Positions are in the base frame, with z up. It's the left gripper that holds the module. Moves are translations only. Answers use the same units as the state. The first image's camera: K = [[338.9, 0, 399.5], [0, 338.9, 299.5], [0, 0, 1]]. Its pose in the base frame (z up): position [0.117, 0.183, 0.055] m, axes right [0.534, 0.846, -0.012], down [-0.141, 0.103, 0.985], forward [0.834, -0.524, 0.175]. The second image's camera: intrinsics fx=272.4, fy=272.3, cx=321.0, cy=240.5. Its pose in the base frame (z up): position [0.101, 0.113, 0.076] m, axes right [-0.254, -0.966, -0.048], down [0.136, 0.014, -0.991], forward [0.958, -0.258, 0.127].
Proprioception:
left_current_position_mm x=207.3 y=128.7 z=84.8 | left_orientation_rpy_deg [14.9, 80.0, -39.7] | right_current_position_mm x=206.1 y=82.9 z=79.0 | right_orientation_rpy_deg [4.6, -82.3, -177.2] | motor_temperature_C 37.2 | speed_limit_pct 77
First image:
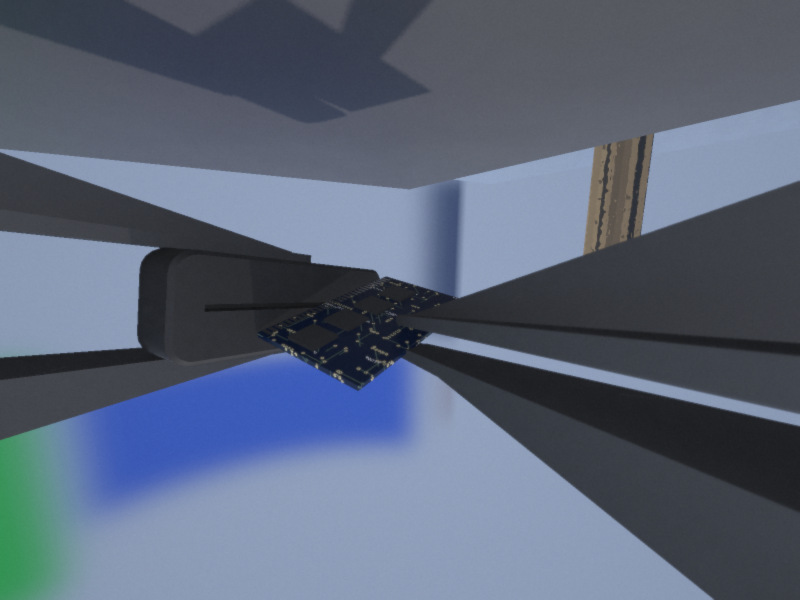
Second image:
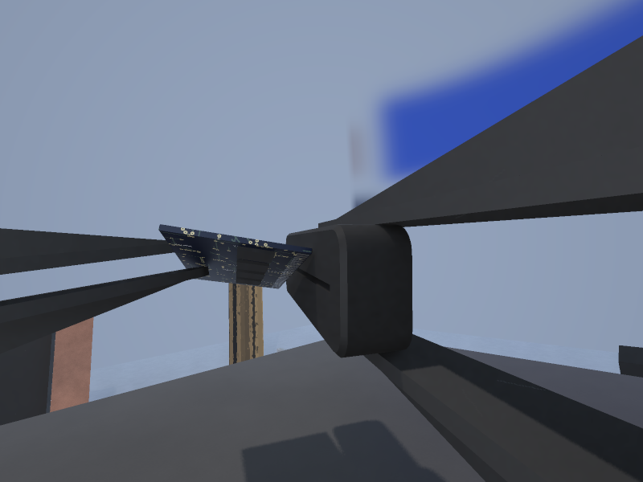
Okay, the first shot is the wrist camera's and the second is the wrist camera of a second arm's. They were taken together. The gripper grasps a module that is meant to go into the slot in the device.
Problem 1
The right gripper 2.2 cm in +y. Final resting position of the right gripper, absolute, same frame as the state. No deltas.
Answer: x=206.1 y=104.9 z=79.0

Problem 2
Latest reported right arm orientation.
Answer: [4.6, -82.3, -177.2]
